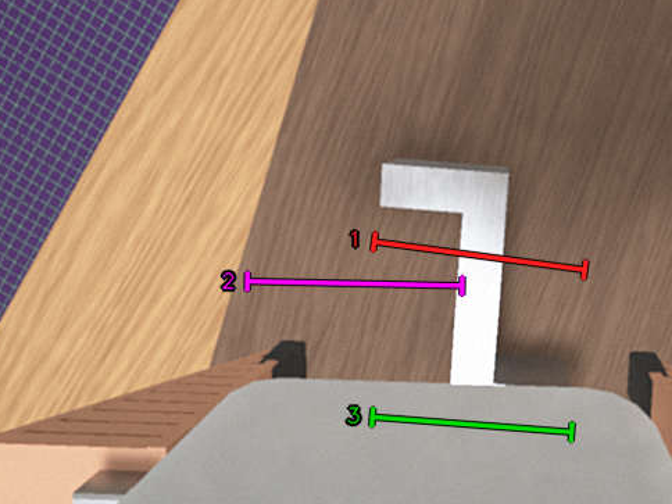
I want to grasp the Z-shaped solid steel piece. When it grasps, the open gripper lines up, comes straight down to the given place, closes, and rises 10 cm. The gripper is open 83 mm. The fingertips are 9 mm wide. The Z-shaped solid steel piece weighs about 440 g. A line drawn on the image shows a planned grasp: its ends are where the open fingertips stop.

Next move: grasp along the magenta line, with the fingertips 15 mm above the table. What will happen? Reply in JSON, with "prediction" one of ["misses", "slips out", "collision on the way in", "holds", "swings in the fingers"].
{"prediction": "collision on the way in"}
